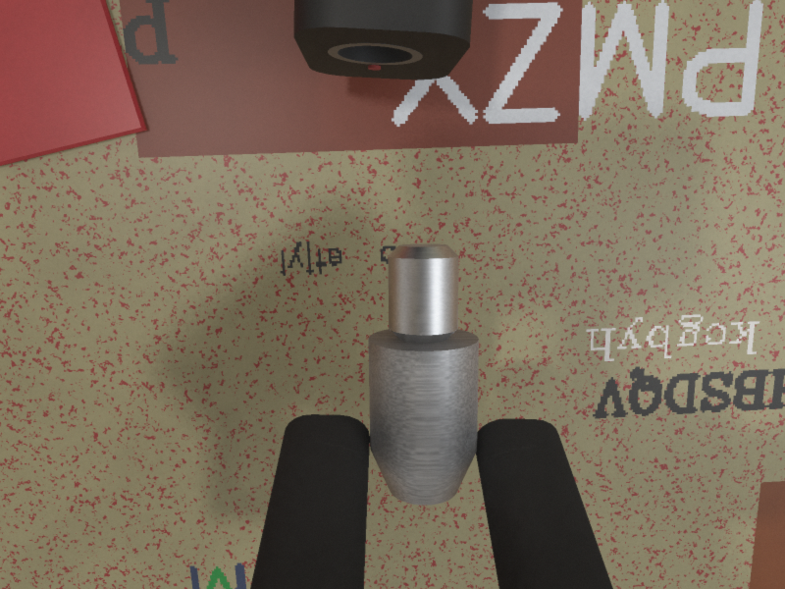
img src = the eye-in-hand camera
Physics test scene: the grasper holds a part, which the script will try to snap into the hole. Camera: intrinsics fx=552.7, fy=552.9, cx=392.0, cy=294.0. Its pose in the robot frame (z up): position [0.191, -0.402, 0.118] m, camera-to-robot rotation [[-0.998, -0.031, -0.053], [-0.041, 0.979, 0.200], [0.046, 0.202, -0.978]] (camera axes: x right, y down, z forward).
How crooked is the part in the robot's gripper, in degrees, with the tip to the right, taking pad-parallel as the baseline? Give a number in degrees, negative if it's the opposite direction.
-2
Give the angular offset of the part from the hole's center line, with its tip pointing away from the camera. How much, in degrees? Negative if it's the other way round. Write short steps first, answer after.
If it were straight, the part would be seen about 96° from end-on
It's seen about 94° from end-on
Its rear end leans 96 - 94 = 2° nearer to the camera, so its tip points further from the camera
Answer: 2
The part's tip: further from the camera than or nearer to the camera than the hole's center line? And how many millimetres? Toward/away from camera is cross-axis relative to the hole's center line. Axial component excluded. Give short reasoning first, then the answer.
Tip at (423, 245), hole at (375, 54)
Gap along the axis ≈ 26.9 mm
Pushed straight in, it lands at (433, 51)
Its miss has a component of 5.2 px nearer to the camera
Scale that way ≈ 1.61 px/mm
Offset = 5.2 / 1.61 = 3.2 mm
Answer: 3.2 mm nearer
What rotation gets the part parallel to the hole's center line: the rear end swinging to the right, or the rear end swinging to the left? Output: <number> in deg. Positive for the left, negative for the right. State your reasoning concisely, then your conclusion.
Tip at (423, 245)
30 mm back along its center line: (423, 437)
If it were straight, that would be at (413, 433)
The difference has a component of 9.5 px to the right
At about 6.34 px/mm, that's 9.5 / 6.34 = 1.5 mm
Its rear end leans asin(1.5 / 30) = 3° that way, so its tip points to the left
Answer: 3
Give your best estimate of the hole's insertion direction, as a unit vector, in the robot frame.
[0.00, -1.00, 0.00]
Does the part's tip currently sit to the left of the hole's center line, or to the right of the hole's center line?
Right
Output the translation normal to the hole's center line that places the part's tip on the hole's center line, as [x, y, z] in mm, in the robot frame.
[8.0, 0.0, -3.7]
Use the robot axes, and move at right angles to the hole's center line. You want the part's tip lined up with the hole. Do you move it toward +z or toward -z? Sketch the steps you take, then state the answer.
Move to the right ≈ -8.2 mm, along [-1.00, 0.00, 0.06]
Move further from the camera ≈ 3.2 mm, along [-0.06, 0.00, -1.00]
z: -8.2 × 0.06 + 3.2 × -1.0 = -3.7 mm
Answer: -z
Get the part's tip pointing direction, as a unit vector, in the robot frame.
[0.05, -1.00, -0.05]
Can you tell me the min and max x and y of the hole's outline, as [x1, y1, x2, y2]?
[337, 45, 412, 62]
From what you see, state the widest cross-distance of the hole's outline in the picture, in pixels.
75
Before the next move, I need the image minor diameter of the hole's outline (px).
17
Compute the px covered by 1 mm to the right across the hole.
6.9
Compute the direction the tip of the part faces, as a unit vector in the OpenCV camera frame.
[-0.01, -0.99, -0.15]
